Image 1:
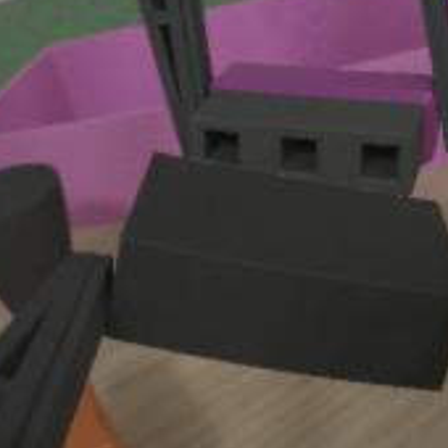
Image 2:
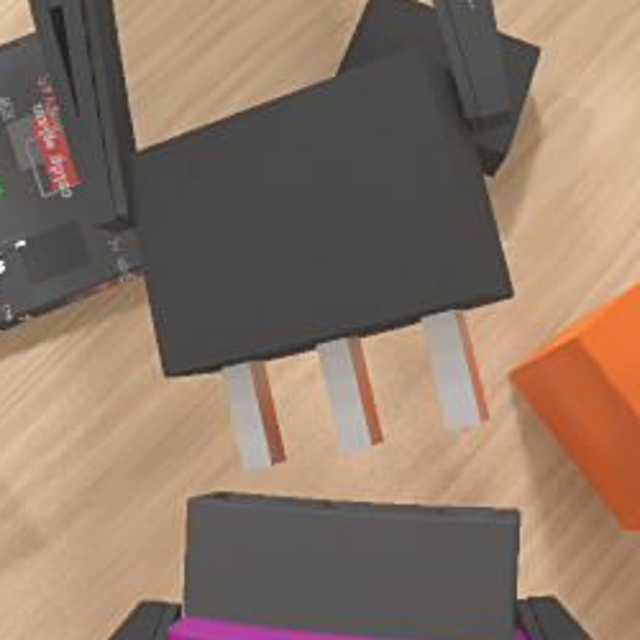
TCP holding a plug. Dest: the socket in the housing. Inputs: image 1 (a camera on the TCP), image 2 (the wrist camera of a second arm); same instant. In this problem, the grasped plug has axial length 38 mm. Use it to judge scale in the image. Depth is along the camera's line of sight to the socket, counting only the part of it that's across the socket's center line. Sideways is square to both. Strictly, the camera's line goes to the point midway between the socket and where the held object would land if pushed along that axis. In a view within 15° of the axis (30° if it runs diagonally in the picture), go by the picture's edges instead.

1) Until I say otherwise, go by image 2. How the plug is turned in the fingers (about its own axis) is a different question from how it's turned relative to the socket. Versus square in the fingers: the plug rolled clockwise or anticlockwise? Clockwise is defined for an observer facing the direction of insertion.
clockwise
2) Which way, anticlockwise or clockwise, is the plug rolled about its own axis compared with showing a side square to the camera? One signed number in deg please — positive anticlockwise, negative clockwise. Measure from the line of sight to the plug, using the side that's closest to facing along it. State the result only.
-23
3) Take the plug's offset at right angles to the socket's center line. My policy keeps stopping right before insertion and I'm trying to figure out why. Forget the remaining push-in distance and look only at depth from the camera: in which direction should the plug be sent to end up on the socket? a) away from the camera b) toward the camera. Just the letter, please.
b
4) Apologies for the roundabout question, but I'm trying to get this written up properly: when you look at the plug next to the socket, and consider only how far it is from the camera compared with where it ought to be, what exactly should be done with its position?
Move it closer to the camera
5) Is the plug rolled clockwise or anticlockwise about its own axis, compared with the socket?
clockwise
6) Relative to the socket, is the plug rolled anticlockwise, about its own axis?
no
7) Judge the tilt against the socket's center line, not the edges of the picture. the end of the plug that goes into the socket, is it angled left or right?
right
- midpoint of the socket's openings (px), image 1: (297, 157)
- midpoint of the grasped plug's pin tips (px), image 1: (286, 188)
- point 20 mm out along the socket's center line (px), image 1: (259, 219)
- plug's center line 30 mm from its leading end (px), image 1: (286, 289)
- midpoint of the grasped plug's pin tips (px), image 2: (362, 447)
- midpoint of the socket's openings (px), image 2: (355, 506)
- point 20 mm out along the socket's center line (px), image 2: (363, 317)
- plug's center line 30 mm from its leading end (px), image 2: (301, 179)
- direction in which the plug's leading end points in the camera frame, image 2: [0.22, 0.95, -0.23]
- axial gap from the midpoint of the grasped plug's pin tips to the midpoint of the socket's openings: 6 mm
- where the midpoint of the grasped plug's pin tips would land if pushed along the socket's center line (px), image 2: (360, 504)
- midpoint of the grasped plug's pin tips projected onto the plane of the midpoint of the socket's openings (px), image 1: (297, 170)
